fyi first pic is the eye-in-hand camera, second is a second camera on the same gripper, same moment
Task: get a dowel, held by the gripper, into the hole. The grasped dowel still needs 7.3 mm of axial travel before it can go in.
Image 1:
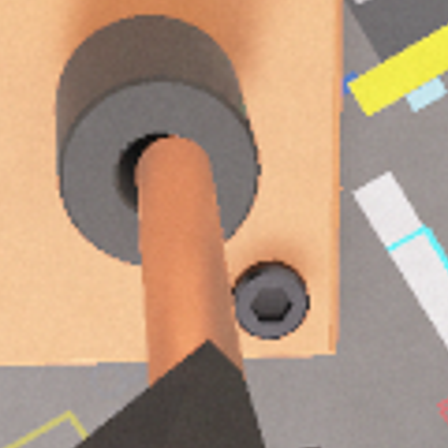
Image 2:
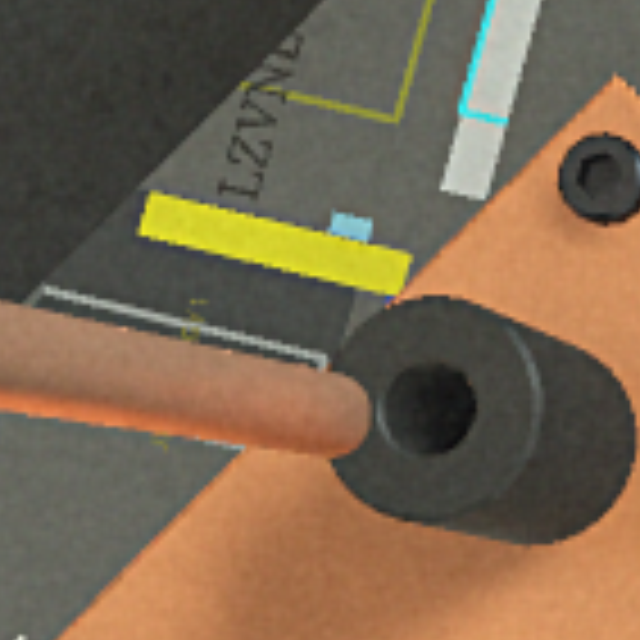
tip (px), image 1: [174, 172]
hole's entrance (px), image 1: [159, 174]
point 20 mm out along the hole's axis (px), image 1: [176, 283]
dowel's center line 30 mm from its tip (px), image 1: [192, 335]
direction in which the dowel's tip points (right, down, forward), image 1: [-0.07, -0.26, 0.96]
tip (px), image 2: [330, 415]
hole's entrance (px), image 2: [427, 408]
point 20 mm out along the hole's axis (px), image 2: [252, 352]
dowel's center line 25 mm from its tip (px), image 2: [59, 366]
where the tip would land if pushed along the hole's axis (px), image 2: [390, 432]
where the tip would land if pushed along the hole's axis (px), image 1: [167, 137]
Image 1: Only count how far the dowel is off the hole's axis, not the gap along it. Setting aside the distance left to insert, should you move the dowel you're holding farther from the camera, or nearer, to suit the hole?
Farther
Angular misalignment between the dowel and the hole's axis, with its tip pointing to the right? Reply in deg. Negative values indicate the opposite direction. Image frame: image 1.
1.1
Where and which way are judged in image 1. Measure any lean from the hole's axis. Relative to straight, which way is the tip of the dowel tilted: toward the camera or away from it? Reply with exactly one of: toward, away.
away
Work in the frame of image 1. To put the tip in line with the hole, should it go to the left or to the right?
left
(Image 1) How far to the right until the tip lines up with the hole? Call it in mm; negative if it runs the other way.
-1.0
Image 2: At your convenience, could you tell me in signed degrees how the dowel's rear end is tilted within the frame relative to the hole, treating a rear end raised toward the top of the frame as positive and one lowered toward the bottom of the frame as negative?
-3.0°
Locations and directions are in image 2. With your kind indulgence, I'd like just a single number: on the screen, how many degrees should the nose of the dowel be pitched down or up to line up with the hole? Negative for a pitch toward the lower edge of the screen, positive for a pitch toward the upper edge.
-3.0°
